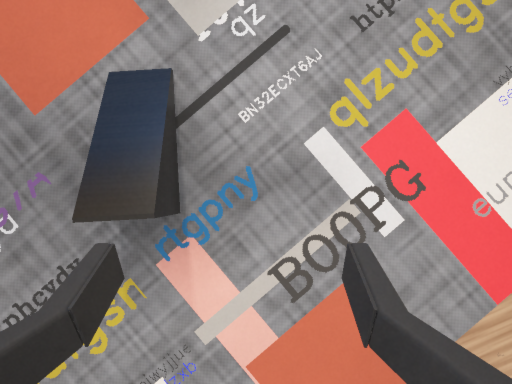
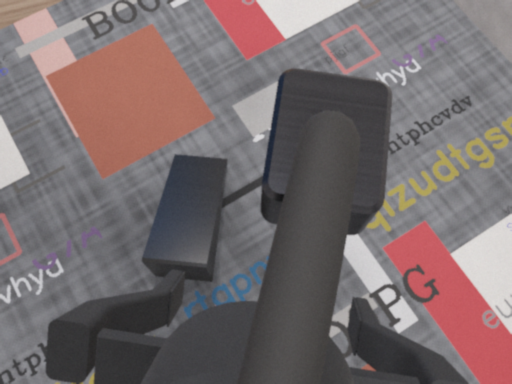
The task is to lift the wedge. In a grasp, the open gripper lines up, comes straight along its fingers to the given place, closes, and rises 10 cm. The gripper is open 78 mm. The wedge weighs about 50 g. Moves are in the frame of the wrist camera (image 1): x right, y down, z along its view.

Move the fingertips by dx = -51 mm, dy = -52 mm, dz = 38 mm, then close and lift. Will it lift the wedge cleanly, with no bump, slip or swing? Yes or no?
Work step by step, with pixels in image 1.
Open fingertips: (50, 134) and (213, 133)
Their height above the table: 18 mm
Way in: clear.
The fingers overlap it by 17 mm from their tips.
Width at the pads: 33 mm
Once gripped, the pads press on it head-on.
Weight: about 50 g
Center of mass: (136, 160)
The pads can hold that.
Answer: Yes

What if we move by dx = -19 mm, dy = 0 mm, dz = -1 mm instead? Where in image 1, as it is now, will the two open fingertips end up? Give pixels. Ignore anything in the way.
(64, 261) and (290, 261)

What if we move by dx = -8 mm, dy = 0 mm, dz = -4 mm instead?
(92, 263) and (324, 263)

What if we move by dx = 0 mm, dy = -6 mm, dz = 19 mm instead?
(140, 235) and (330, 234)

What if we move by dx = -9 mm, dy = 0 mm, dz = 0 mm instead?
(94, 261) and (318, 261)

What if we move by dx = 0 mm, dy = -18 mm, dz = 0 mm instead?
(120, 208) and (344, 207)

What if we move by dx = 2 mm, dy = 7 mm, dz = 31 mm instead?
(156, 261) and (329, 261)
